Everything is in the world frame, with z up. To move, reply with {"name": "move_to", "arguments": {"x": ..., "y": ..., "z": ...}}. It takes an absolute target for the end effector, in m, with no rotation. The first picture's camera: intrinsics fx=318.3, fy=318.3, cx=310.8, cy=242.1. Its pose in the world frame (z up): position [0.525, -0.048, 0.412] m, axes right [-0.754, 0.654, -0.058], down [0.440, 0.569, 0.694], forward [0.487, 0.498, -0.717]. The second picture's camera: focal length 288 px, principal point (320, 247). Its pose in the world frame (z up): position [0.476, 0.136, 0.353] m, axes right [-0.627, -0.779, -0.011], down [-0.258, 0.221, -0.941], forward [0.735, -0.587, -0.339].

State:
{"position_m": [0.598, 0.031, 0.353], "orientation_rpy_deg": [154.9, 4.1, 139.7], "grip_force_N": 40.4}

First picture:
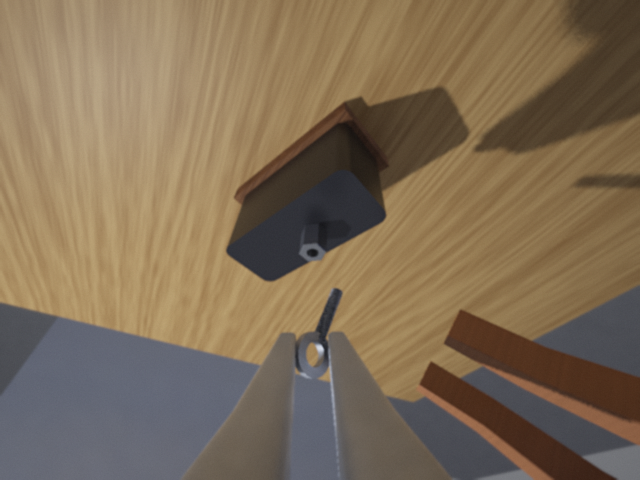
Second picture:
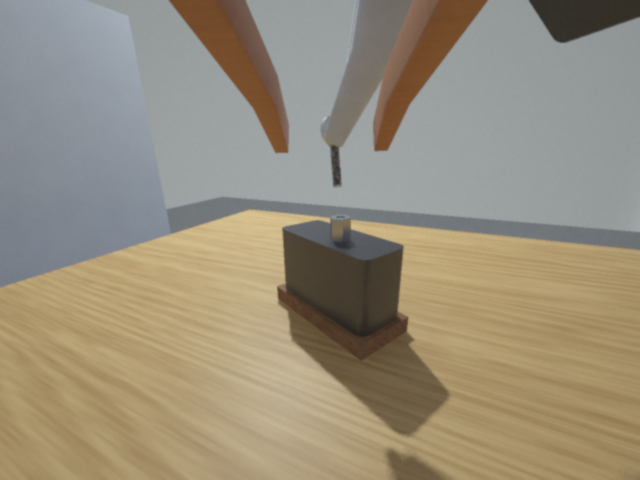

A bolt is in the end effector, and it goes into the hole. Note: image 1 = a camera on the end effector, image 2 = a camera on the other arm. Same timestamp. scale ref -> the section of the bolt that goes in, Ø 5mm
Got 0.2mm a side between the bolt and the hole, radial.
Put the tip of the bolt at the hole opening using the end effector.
{"name": "move_to", "arguments": {"x": 0.605, "y": 0.022, "z": 0.334}}
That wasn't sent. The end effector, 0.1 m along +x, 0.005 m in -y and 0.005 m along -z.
{"name": "move_to", "arguments": {"x": 0.698, "y": 0.026, "z": 0.348}}
